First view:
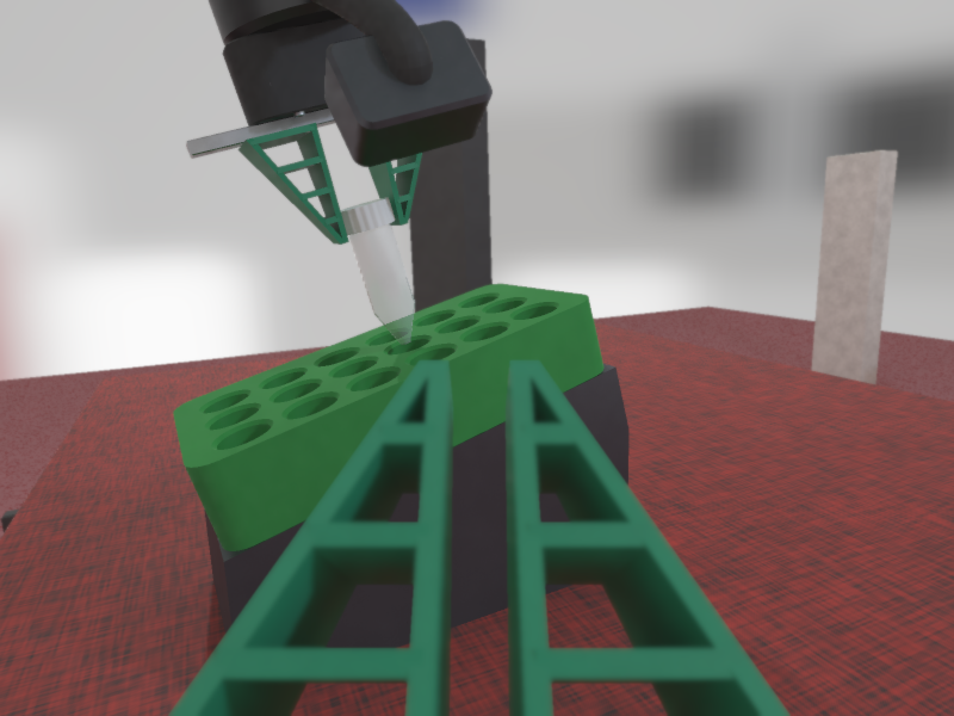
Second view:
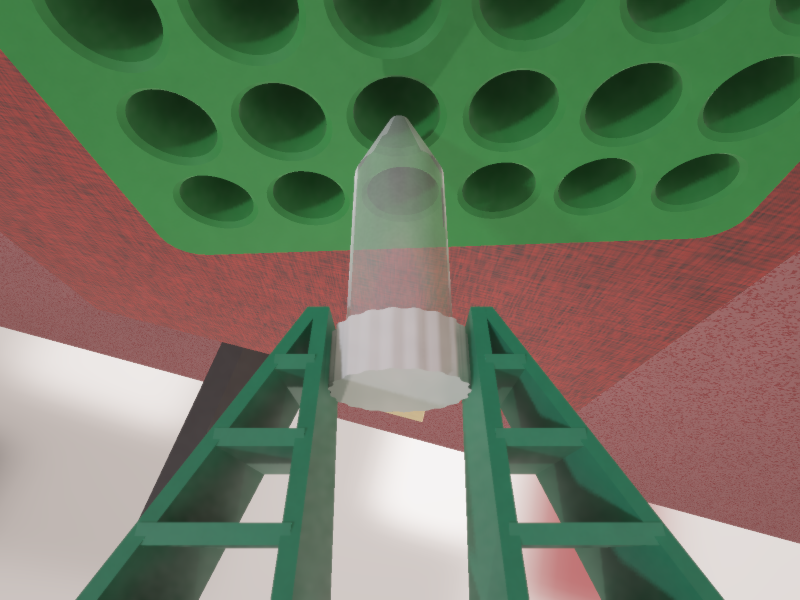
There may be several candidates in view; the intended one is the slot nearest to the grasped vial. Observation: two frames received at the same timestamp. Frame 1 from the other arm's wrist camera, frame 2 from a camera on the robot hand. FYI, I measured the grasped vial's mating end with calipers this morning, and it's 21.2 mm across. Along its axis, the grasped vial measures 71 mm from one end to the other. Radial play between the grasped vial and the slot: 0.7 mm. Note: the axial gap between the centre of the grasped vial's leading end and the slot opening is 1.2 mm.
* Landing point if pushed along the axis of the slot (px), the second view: (399, 120)

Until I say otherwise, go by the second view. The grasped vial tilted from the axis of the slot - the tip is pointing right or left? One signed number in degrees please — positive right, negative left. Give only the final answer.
-0.1
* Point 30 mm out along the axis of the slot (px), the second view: (396, 211)
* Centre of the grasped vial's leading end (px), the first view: (405, 342)
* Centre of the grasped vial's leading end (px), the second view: (399, 123)

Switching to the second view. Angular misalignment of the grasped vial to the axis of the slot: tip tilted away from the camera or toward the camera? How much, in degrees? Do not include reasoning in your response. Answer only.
Away, 0.2°
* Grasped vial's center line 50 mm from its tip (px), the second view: (399, 293)

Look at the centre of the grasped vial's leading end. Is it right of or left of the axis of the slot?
Right
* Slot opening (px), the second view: (396, 119)
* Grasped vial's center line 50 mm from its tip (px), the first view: (375, 247)
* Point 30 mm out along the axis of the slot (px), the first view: (390, 288)
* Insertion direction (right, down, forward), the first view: [0.26, 0.92, 0.31]
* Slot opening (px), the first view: (407, 344)
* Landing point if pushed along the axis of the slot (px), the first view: (406, 344)
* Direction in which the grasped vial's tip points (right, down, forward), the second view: [0.00, -0.88, 0.48]

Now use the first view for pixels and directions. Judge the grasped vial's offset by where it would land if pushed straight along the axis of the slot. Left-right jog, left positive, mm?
-1 mm

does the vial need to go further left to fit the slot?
no
